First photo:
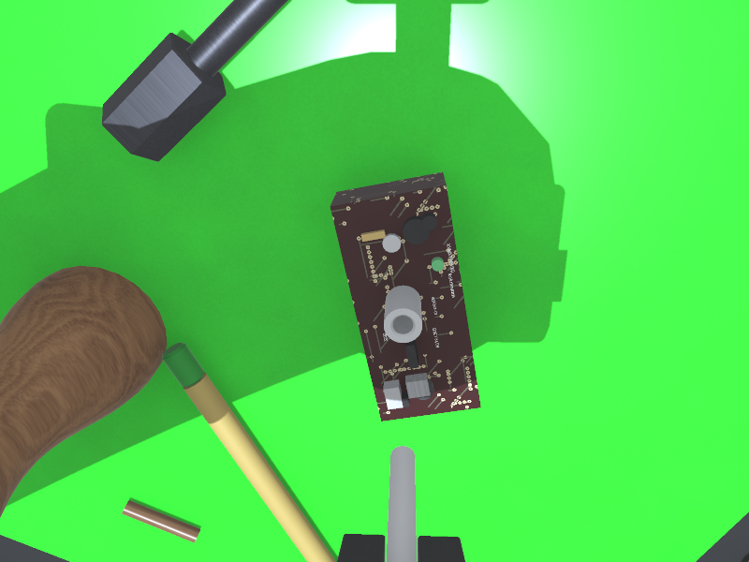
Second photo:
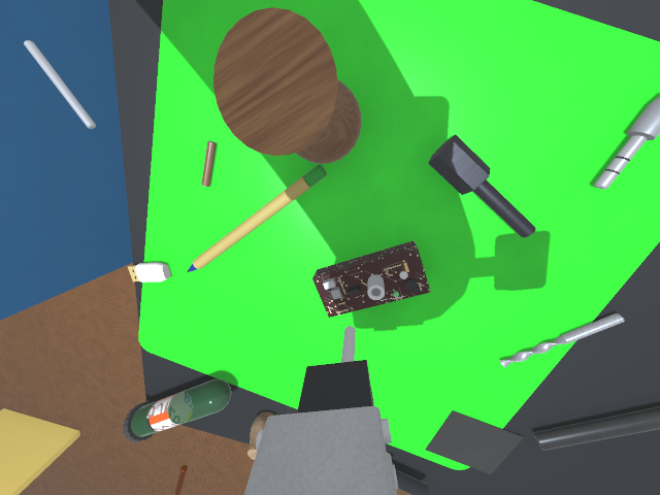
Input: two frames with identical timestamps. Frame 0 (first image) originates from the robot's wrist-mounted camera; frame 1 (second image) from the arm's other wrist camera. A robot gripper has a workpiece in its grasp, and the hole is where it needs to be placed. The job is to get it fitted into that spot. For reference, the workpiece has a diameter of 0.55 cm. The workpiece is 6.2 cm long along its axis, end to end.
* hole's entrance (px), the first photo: [402, 325]
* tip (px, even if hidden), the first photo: [402, 453]
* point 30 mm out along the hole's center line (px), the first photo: [402, 386]
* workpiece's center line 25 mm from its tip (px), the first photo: [401, 538]
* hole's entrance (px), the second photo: [376, 292]
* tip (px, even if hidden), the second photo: [350, 329]
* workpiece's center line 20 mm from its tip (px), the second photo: [348, 357]
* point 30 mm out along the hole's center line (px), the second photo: [377, 320]
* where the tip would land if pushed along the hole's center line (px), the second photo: [354, 295]
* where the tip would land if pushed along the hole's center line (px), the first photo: [403, 369]
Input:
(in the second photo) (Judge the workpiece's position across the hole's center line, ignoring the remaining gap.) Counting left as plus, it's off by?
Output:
13.7 mm
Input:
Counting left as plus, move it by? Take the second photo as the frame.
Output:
-13.7 mm
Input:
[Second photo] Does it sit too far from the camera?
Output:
Yes.
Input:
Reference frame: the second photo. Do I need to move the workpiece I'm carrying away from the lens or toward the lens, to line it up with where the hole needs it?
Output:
I need to move it toward the lens.
